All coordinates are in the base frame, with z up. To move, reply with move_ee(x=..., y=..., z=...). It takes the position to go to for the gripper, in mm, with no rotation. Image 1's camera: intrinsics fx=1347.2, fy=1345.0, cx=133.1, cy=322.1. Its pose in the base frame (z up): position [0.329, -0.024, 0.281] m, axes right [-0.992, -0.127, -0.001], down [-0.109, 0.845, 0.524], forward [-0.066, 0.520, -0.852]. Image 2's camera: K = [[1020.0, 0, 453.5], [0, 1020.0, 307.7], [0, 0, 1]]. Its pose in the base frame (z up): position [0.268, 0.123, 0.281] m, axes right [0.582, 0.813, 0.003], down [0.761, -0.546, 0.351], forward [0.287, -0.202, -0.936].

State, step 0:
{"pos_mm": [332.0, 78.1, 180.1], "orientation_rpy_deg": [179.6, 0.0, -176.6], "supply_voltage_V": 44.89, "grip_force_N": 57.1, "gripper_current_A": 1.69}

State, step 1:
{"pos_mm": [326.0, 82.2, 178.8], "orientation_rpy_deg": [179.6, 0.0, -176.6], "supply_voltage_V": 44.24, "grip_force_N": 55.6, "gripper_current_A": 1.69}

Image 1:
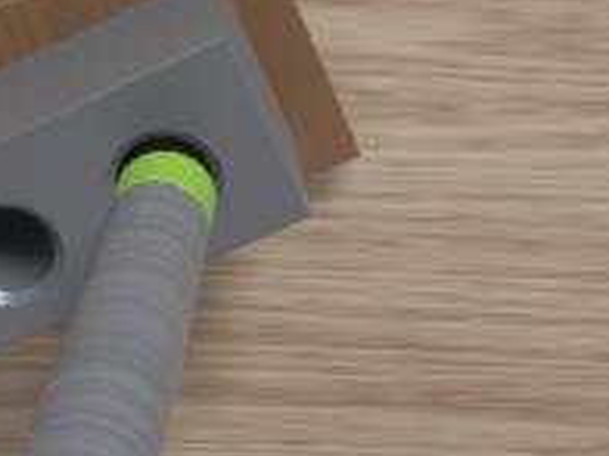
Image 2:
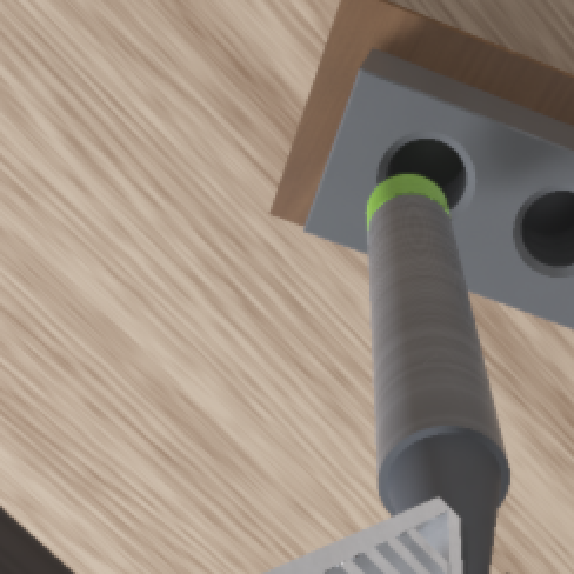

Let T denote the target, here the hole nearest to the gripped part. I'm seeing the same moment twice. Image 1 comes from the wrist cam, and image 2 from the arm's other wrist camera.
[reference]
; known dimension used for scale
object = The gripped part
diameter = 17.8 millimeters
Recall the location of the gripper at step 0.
[332.0, 78.1, 180.1]
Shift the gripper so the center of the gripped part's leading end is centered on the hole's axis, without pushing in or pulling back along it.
move_ee(x=325.5, y=87.3, z=178.8)
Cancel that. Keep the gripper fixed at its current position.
move_ee(x=326.0, y=82.2, z=178.8)
